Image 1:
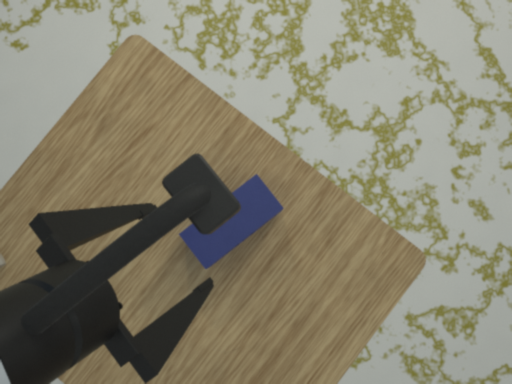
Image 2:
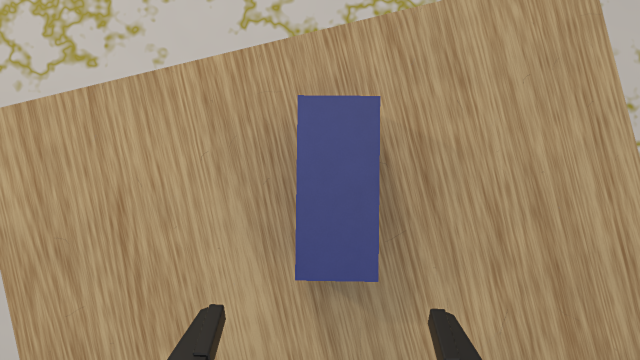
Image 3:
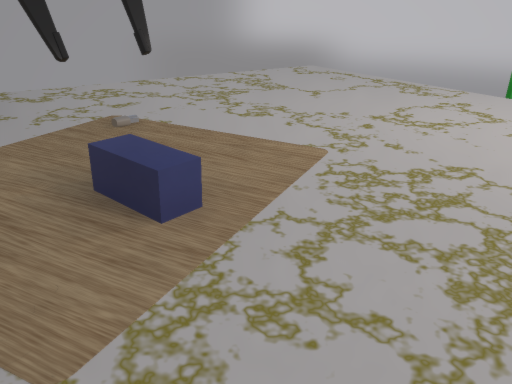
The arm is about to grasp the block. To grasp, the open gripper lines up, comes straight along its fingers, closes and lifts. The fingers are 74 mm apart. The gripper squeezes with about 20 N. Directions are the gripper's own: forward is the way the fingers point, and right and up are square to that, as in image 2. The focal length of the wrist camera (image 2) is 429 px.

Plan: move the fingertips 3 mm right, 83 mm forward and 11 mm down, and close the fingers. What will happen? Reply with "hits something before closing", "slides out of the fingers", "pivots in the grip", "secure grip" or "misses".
secure grip
